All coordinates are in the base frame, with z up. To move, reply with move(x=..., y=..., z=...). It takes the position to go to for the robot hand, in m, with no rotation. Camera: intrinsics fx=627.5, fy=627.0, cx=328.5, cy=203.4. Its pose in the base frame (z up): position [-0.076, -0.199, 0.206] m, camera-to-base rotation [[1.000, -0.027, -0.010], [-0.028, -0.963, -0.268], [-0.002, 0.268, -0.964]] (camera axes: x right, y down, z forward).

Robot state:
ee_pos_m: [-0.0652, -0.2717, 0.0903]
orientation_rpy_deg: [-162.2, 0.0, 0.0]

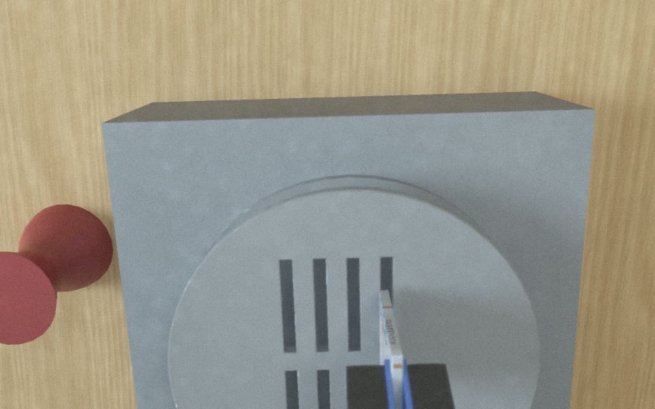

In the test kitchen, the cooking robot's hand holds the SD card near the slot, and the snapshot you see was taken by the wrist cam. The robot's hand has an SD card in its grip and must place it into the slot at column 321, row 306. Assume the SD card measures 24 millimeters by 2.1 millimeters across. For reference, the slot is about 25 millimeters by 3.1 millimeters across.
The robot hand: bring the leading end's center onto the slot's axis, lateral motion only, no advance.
move(x=-0.0805, y=-0.2646, z=0.0903)
